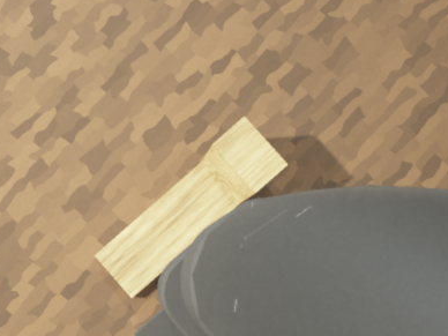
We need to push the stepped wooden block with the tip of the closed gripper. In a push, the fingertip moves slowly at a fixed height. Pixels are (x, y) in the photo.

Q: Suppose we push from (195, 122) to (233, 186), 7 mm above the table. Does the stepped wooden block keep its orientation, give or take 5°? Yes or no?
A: No

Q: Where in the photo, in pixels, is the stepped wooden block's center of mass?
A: (208, 193)

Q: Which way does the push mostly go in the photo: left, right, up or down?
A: down
